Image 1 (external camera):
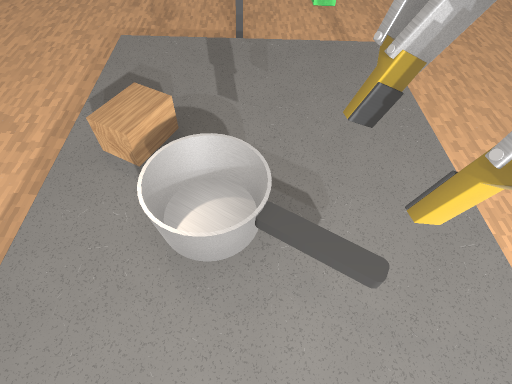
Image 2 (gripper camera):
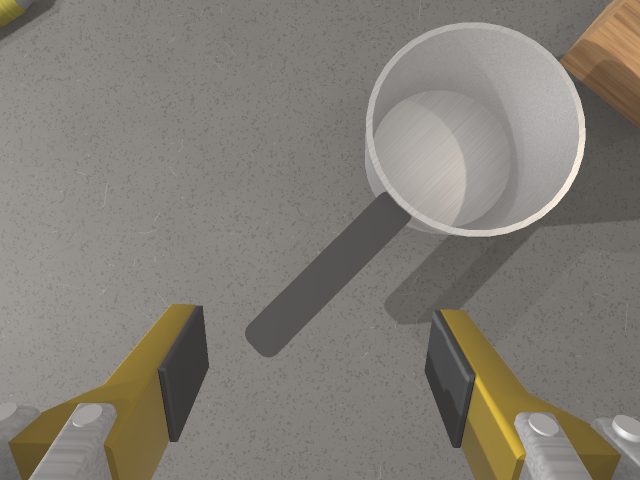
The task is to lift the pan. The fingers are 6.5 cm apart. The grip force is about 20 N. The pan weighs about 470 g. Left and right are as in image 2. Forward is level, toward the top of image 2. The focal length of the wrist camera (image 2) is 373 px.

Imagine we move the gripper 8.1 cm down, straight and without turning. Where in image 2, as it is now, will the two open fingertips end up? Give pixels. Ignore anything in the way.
(254, 306) and (381, 309)

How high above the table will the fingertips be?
7.2 cm

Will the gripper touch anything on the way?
No.

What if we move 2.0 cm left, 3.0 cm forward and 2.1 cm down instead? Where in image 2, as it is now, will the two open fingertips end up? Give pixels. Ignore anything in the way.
(170, 240) and (353, 243)

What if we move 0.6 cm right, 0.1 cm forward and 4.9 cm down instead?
(254, 312) and (407, 315)

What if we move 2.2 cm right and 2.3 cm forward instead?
(283, 258) and (502, 262)

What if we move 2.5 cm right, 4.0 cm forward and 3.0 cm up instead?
(282, 178) and (576, 184)
